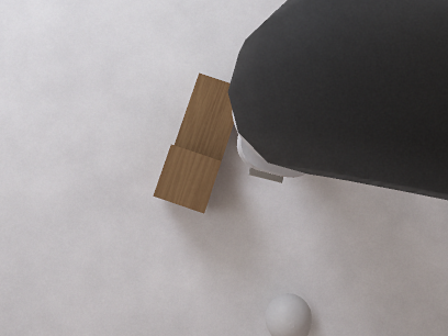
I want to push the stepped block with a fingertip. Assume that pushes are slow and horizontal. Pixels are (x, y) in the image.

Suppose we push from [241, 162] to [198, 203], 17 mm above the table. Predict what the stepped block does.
It slides, and turns clockwise by about 15° (seen from above).
